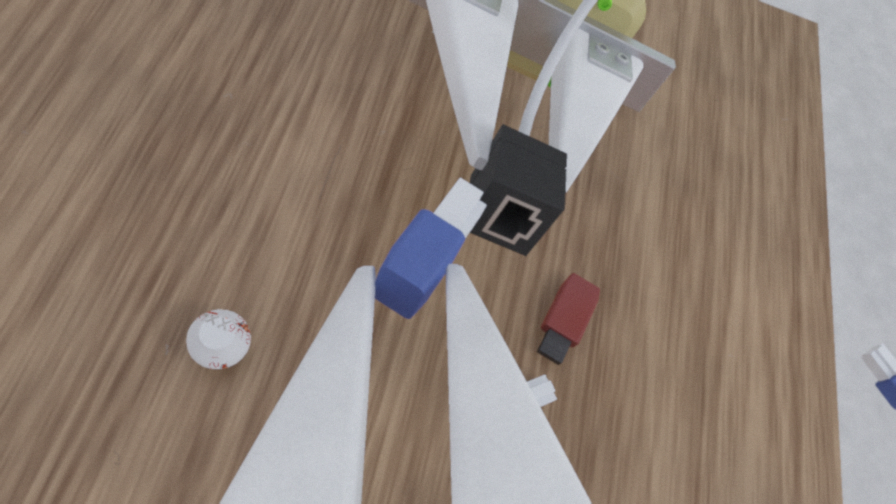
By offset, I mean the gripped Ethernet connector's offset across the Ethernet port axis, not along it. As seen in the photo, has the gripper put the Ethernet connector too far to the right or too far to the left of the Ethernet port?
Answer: It has put it too far to the left.
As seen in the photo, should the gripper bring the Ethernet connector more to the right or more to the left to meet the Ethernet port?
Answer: It should bring it more to the right.
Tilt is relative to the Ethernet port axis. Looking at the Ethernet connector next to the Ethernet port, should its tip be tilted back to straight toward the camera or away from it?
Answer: Its tip should be tilted back away from the camera.
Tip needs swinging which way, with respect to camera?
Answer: Away from the camera.
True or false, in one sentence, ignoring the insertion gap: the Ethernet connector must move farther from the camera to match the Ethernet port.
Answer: True, it must move farther from the camera.
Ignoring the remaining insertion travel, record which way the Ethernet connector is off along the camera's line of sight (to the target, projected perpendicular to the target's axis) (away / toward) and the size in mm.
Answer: Toward, 6.8 mm
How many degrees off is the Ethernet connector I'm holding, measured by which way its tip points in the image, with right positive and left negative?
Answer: 19°
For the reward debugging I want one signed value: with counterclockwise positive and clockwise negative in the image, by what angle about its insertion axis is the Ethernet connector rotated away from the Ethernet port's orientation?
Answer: 4°
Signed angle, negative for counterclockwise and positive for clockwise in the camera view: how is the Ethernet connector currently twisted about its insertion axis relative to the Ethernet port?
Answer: -4°
